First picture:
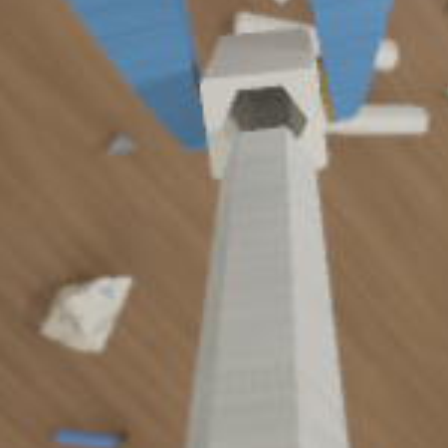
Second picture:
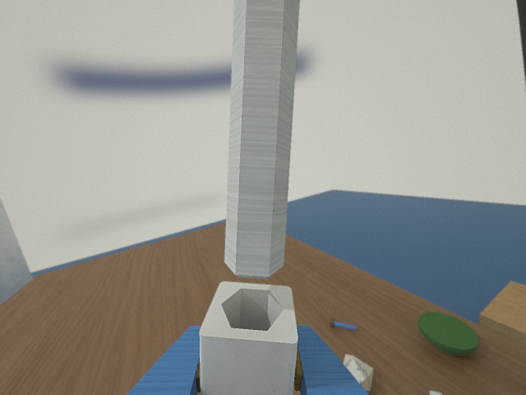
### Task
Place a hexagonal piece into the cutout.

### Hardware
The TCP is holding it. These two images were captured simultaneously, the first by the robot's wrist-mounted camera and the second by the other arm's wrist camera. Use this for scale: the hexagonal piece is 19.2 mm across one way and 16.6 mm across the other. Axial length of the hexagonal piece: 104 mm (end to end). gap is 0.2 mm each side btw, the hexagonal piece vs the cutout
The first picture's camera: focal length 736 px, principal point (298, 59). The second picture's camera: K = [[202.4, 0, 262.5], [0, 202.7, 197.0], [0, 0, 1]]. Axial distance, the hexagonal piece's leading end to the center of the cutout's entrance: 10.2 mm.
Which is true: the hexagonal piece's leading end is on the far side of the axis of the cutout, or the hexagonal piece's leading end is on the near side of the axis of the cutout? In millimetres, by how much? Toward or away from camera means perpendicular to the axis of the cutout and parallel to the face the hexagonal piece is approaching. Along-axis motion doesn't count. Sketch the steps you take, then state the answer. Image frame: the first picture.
The first picture: tip at (268, 163), cutout at (264, 124)
The second picture: tip at (253, 267), cutout at (252, 306)
Let g be the gap along the axis, d the offset away from the first picture's camera, and s the offset to the right in the first picture
s ≈ 1.4 mm
In the first picture it looks 7.9 mm out along the axis: 0.31 g + 0.95 d - 0.01 s = 7.9
In the second picture it looks 11.2 mm out along the axis: 0.77 g + 0.62 d + 0.16 s = 11.2
Solving: g = 10.2 mm, d = 5.0 mm
Answer: far side, 5.0 mm
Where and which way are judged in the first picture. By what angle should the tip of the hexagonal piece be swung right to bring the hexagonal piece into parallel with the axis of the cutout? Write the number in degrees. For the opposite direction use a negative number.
1
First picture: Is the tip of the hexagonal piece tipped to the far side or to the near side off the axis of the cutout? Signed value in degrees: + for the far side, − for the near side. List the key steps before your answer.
Tip at (268, 163)
50 mm back along its center line: (266, 326)
If it were straight, that would be at (261, 291)
The difference has a component of 35.8 px to the far side
At about 6.31 px/mm, that's 35.8 / 6.31 = 5.7 mm
Its rear end leans asin(5.7 / 50) = 7° that way, so its tip points to the near side
Answer: -7
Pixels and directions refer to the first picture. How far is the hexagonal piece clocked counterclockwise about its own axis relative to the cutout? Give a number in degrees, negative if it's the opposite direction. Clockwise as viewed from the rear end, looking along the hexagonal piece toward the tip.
1
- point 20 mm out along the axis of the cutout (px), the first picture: (261, 156)
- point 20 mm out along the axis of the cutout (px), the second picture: (254, 246)
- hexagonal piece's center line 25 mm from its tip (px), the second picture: (257, 190)
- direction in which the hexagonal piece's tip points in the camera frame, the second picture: [-0.05, 1.00, 0.08]
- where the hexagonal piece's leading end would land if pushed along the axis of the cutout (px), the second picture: (252, 295)
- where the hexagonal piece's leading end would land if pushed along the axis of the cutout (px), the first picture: (269, 146)
